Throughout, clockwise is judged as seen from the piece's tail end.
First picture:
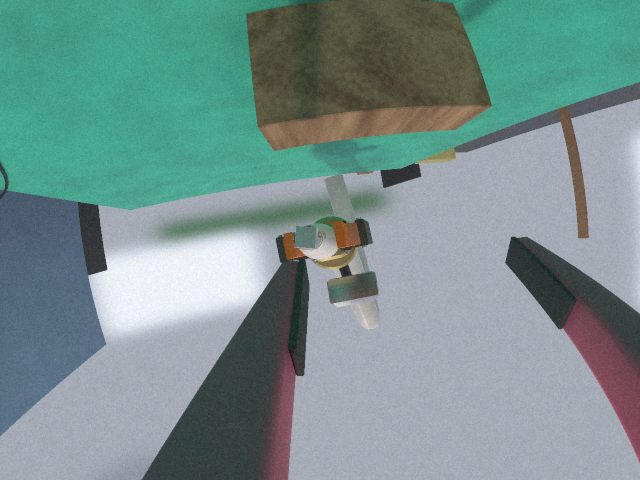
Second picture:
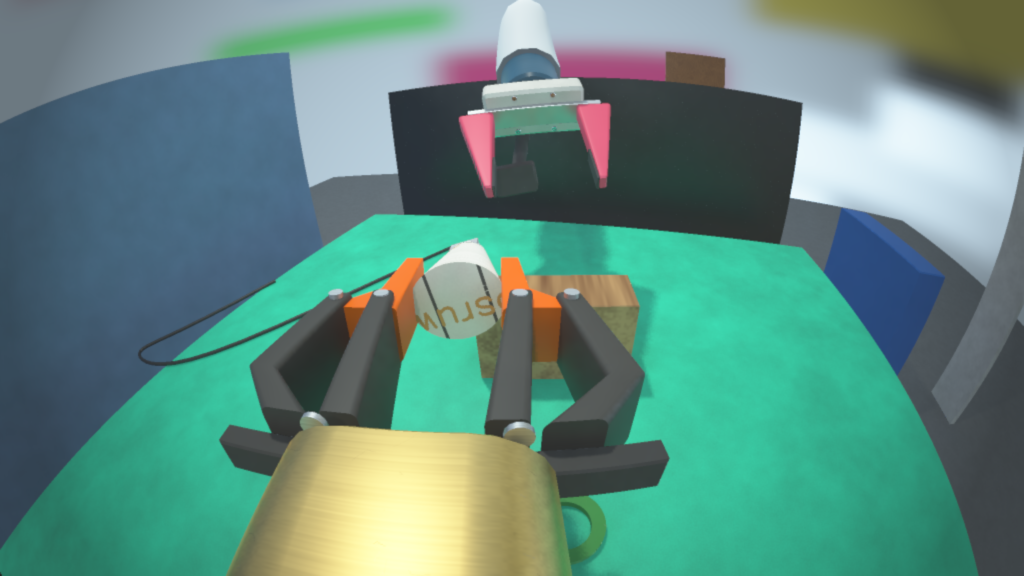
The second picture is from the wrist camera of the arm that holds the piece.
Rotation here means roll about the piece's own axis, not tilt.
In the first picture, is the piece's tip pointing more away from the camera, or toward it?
Toward
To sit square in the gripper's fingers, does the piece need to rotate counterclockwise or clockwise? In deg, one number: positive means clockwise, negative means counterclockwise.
+16
